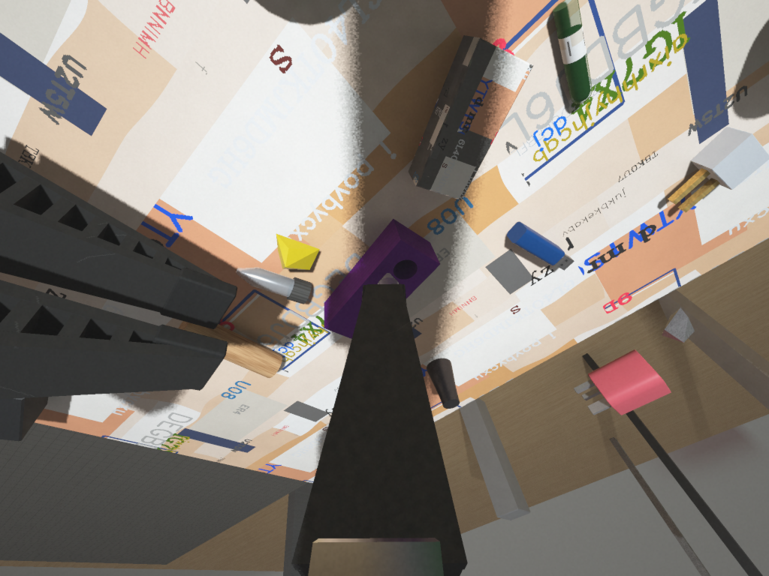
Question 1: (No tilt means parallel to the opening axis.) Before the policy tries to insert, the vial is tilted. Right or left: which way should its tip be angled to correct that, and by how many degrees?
Left, 7 degrees
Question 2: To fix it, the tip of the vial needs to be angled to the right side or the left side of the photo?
It needs to be angled to the left side.
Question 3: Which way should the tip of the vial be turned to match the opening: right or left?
Left
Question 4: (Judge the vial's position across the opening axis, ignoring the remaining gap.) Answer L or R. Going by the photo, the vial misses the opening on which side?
L
